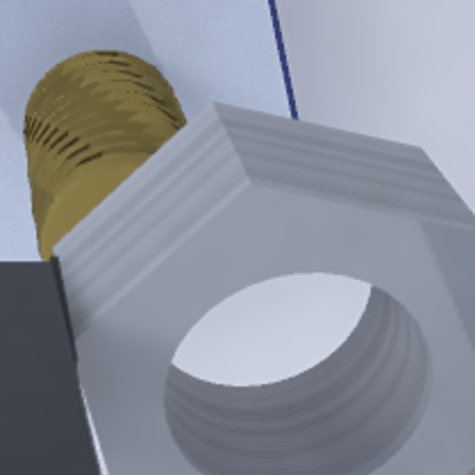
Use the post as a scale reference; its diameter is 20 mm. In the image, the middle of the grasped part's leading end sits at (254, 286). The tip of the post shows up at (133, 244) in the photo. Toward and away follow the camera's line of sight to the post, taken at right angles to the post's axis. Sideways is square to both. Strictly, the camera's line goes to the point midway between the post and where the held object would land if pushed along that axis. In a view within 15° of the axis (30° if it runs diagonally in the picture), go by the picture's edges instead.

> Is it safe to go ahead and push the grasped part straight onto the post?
No. Shift the grasped part 9.4 mm left and 2.7 mm farther from the camera. Then push it straight on.
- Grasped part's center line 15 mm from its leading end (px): (291, 377)
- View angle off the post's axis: 28°
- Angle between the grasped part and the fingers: 3°
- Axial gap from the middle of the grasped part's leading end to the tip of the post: 19.9 mm
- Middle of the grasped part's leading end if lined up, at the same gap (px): (161, 343)
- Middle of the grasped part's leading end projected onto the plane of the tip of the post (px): (214, 193)
